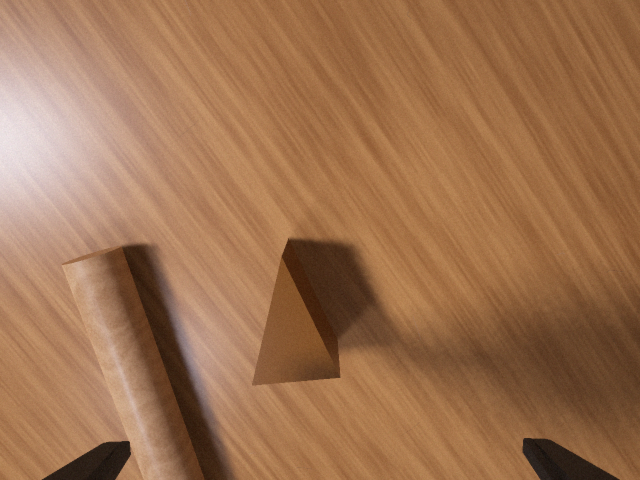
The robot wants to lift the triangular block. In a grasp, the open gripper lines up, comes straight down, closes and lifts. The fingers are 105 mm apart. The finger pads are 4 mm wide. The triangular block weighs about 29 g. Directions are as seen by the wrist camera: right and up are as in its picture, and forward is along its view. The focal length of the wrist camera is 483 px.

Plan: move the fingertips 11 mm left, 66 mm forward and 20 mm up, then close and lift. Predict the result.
It's held firmly, and lifts cleanly.

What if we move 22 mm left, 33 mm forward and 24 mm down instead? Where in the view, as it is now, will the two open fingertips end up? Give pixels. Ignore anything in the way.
(104, 476) and (414, 474)

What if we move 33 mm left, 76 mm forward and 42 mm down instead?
(122, 468) and (368, 466)

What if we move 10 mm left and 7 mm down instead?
(92, 474) and (482, 471)

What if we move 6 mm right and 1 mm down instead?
(154, 449) and (545, 446)
